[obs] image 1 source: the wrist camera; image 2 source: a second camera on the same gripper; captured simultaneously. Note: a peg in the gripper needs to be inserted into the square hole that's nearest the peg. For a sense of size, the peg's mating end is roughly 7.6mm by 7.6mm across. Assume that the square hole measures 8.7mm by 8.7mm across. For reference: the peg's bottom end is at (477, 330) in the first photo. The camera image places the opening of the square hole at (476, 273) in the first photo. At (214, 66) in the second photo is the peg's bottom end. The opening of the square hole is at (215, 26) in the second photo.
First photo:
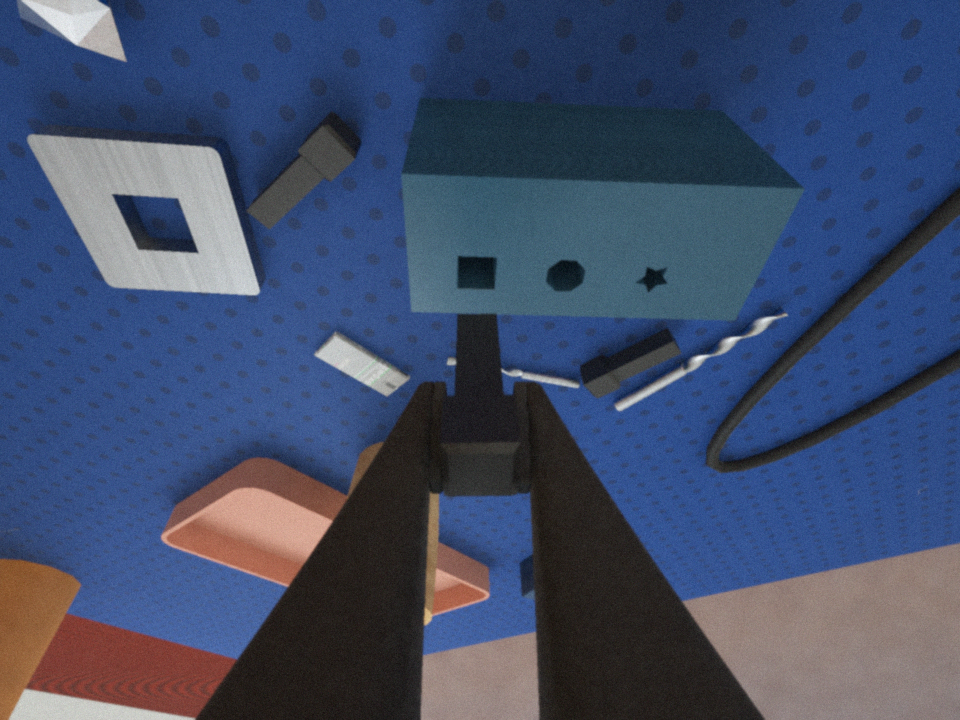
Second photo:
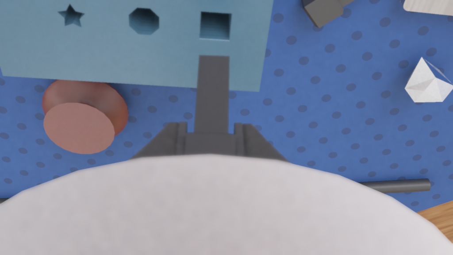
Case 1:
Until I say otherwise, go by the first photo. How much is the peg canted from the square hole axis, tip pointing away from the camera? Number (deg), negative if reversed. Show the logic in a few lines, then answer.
If it were straight, the peg would be seen about 41° from end-on
It's seen about 33° from end-on
Its tail end leans 41 - 33 = 8° closer to the camera, so its tip points farther from the camera
Answer: 8
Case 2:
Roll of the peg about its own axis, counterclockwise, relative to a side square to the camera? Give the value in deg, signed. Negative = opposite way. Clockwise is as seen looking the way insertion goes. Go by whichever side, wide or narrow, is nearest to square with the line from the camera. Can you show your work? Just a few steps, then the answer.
Across its tip, its midline runs from (457, 330) to (496, 330)
Square to the camera, that would run from (457, 330) to (496, 329)
So it's rolled about 1° clockwise
Answer: -1
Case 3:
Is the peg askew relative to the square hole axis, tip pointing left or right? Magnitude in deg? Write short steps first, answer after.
Tip at (477, 330)
30 mm back along its center line: (479, 439)
If it were straight, that would be at (478, 458)
The difference has a component of 1.8 px right
At about 6.61 px/mm, that's 1.8 / 6.61 = 0.3 mm
Its tail end leans asin(0.3 / 30) = 1° that way, so its tip points left
Answer: 1 degree left
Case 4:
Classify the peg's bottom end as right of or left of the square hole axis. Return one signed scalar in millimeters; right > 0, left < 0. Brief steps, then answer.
Tip at (477, 330), square hole at (476, 273)
Gap along the axis ≈ 19.6 mm
Pushed straight in, it lands at (476, 273)
Its miss has a component of 0.0 px right
Scale that way ≈ 4.41 px/mm
Offset = 0.0 / 4.41 = 0.0 mm
Answer: 0.0
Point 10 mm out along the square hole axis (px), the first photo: (476, 300)
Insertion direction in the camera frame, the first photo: [-0.01, -0.70, 0.71]
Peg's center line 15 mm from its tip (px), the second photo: (212, 110)
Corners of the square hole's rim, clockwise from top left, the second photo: (200, 11), (231, 13), (229, 40), (199, 38)
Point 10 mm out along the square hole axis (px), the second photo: (214, 45)
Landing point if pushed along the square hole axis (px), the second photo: (215, 26)
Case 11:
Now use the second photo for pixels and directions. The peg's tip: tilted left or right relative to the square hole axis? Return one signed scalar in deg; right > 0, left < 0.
0
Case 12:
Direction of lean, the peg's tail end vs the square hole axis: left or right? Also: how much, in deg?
0 degrees
